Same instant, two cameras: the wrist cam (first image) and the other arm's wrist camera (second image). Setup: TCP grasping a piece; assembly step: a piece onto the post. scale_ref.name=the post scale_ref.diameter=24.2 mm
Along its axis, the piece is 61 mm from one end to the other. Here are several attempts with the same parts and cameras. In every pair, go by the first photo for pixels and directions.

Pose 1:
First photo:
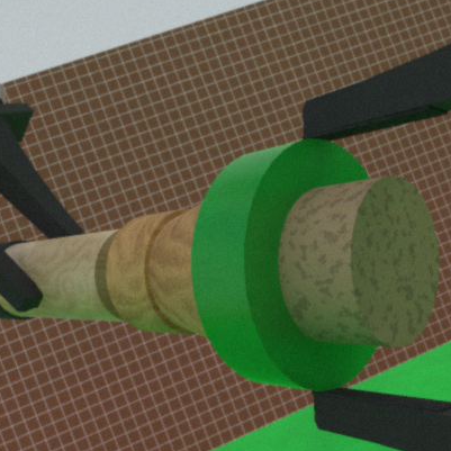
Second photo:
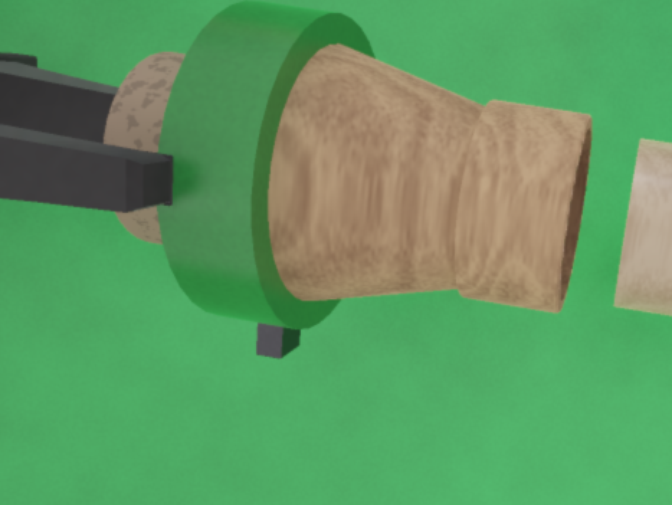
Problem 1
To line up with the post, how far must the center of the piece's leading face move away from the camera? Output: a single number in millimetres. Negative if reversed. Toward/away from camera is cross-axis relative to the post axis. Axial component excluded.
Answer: 0.0
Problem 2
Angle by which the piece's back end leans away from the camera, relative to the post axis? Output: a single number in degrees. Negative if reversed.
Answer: 0
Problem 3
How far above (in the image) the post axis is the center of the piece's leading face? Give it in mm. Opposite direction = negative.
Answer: 0.1
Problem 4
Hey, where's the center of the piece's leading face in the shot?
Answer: (151, 273)
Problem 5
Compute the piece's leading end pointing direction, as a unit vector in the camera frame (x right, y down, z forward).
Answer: [-0.59, 0.01, 0.81]
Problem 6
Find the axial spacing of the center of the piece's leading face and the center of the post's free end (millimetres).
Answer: 7.4 mm

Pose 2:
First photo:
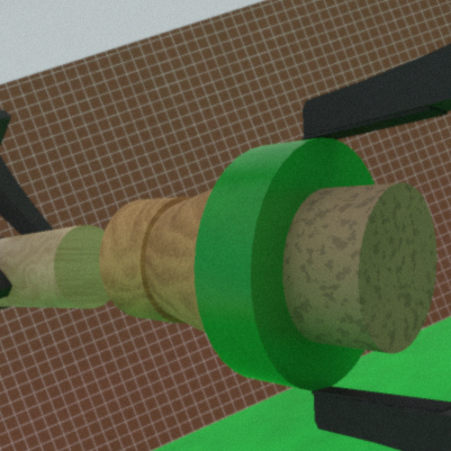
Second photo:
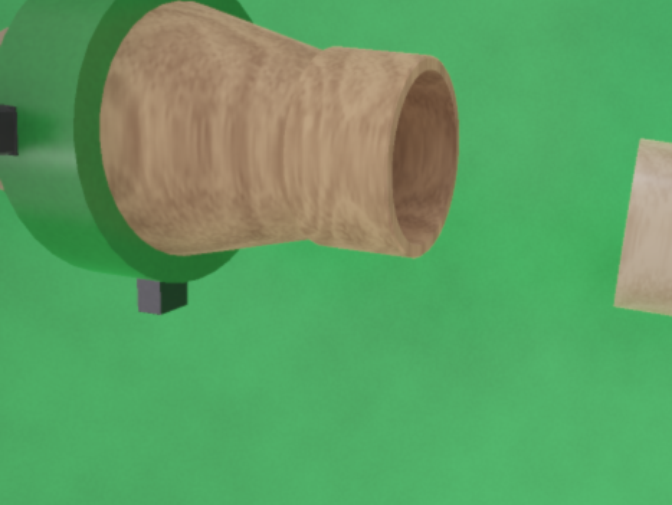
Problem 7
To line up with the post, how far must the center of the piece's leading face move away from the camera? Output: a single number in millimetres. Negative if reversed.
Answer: 4.9
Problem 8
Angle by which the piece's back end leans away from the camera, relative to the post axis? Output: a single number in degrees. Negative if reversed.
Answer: 2
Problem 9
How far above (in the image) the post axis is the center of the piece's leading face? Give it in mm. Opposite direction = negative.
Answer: 1.1
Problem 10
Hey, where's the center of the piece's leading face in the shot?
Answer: (143, 258)
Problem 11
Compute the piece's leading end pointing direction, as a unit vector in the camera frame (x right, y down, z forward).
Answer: [-0.64, -0.06, 0.77]
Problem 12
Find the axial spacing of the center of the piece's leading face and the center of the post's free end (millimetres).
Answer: 29.5 mm
